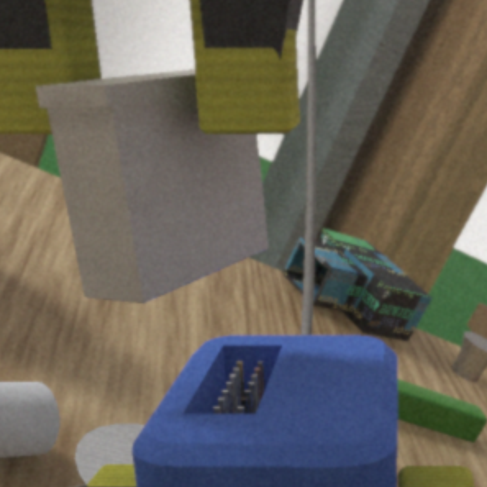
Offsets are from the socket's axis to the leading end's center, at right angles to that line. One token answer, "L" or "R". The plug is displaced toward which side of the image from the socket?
L
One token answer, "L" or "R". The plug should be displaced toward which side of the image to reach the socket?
R
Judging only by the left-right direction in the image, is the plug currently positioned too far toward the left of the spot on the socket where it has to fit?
Yes
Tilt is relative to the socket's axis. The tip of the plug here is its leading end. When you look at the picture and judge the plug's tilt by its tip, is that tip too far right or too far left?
The tip is too far right.
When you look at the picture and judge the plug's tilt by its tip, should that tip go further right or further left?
The tip should go further left.
